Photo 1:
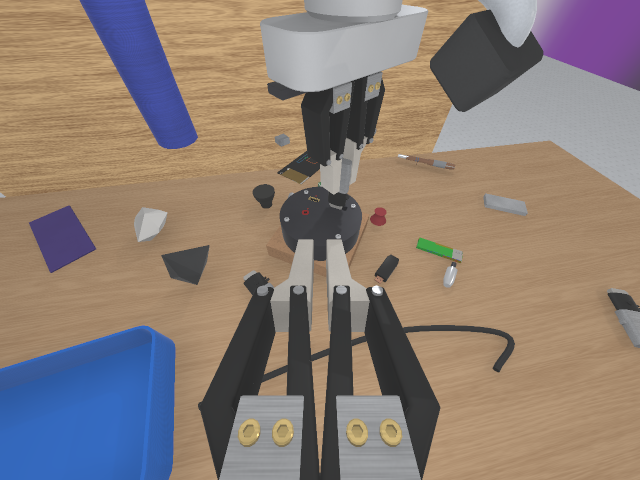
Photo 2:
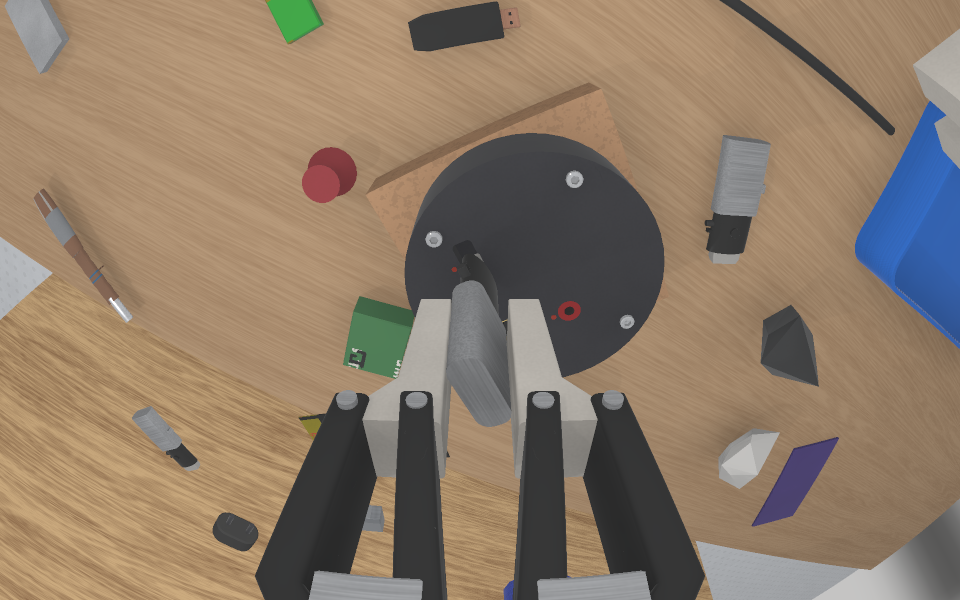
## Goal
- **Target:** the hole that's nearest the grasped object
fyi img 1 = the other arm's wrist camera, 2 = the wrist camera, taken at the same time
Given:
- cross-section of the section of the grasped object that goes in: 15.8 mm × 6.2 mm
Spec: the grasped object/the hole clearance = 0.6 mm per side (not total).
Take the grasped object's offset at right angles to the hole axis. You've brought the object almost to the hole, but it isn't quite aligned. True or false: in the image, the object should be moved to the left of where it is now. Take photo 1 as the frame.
False
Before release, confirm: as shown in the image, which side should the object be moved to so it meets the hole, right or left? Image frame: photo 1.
Right
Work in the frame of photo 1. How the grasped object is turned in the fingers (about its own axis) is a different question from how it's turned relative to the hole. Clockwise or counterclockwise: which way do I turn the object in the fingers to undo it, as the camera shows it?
clockwise
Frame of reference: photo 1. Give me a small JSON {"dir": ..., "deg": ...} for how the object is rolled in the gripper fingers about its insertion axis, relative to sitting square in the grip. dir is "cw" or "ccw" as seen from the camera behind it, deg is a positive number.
{"dir": "ccw", "deg": 24}
